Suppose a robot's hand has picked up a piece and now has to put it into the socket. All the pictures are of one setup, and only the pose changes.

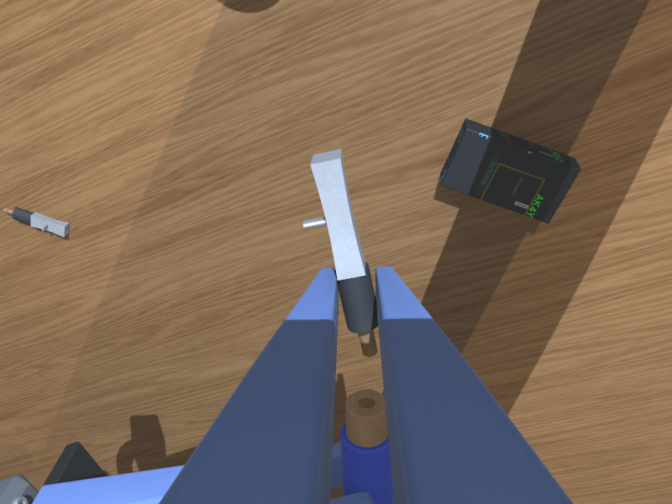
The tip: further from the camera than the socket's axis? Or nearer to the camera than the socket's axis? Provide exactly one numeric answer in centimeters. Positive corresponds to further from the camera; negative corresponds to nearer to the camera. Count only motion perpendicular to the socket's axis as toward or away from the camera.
0.40
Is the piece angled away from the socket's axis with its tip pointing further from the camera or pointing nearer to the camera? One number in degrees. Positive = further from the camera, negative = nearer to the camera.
-5

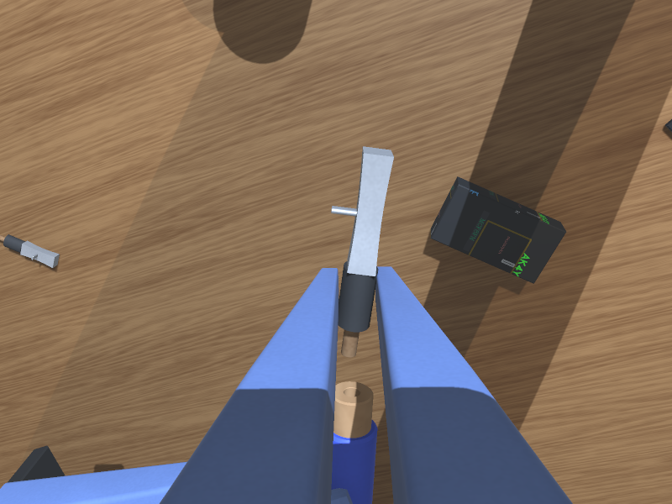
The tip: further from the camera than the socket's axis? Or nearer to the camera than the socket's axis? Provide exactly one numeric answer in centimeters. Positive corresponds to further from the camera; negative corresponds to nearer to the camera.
0.13

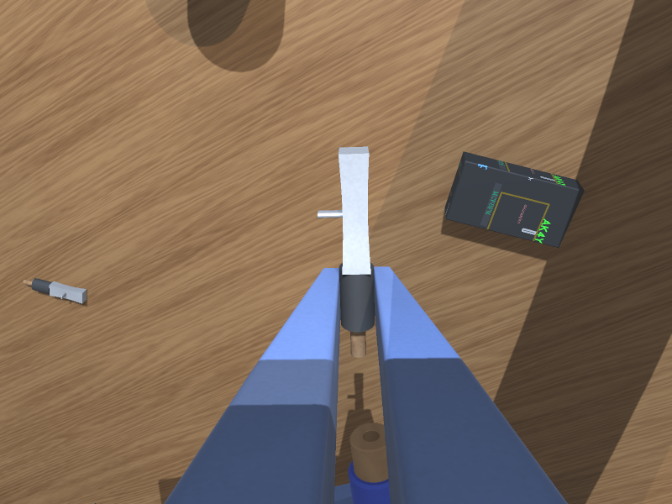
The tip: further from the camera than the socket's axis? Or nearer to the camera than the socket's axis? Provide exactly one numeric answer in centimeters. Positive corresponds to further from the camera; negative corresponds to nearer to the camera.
0.71
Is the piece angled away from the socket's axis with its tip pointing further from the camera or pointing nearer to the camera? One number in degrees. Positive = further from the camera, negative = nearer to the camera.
-3

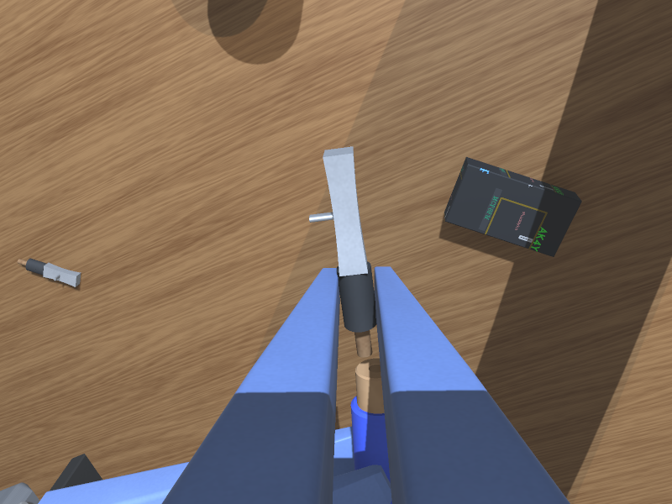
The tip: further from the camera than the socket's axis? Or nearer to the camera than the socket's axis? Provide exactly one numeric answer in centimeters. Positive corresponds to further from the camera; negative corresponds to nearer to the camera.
-0.06

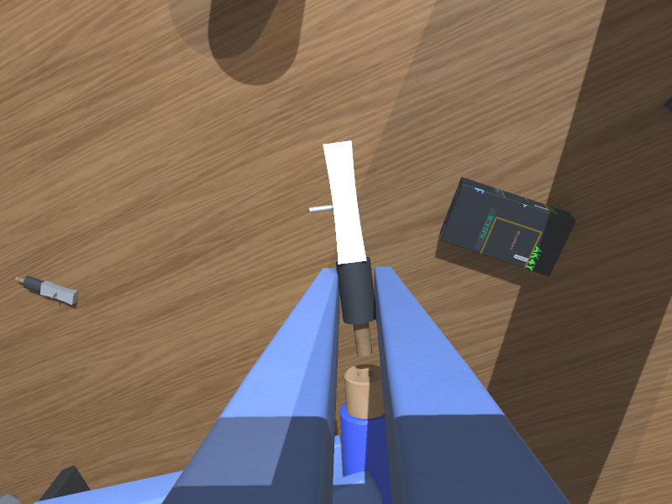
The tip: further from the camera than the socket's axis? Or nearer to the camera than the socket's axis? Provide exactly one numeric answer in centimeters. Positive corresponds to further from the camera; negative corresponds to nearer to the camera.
-0.39
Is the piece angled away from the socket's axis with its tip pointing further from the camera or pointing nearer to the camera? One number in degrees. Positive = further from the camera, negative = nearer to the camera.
-10
